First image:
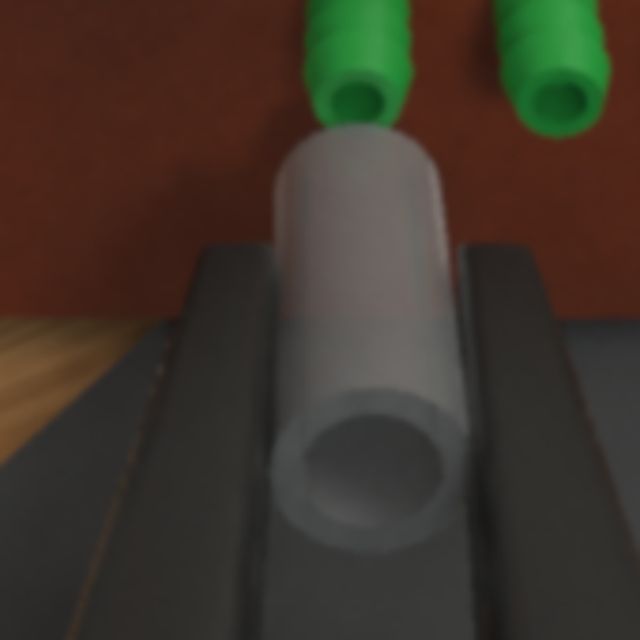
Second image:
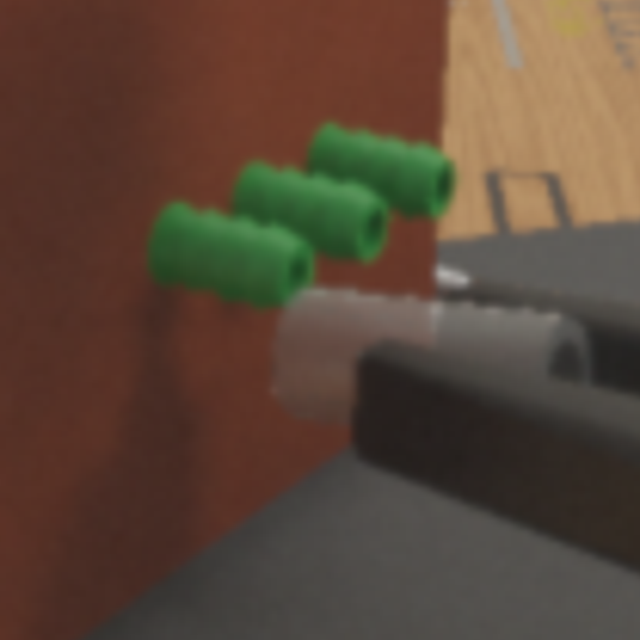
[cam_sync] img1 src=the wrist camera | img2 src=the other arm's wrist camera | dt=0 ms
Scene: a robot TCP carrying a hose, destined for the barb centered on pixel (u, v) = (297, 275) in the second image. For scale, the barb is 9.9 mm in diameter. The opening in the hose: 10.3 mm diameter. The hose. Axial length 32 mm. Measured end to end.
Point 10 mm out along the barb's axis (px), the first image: x=357, y=183
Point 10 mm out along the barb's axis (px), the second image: x=374, y=294
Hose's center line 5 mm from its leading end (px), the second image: x=340, y=357
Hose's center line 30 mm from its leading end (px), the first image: x=370, y=445
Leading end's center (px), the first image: x=357, y=192
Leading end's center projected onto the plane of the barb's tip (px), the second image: x=294, y=350
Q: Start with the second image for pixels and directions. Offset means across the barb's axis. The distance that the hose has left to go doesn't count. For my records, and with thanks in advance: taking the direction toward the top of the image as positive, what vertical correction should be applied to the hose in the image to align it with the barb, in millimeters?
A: +8.5 mm
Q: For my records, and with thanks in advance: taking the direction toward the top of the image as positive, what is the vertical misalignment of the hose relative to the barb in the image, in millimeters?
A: -8.5 mm
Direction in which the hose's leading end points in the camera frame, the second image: [-0.86, -0.09, 0.50]
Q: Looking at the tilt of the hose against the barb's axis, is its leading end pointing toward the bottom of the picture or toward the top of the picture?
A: Down
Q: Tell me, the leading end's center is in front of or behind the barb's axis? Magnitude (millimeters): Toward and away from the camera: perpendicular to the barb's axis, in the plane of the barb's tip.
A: Behind, 3.9 mm
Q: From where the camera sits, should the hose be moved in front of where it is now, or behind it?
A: in front
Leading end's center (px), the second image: x=302, y=353
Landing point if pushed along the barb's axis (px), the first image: x=357, y=184
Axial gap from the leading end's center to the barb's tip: 1.0 mm
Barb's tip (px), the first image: x=357, y=103
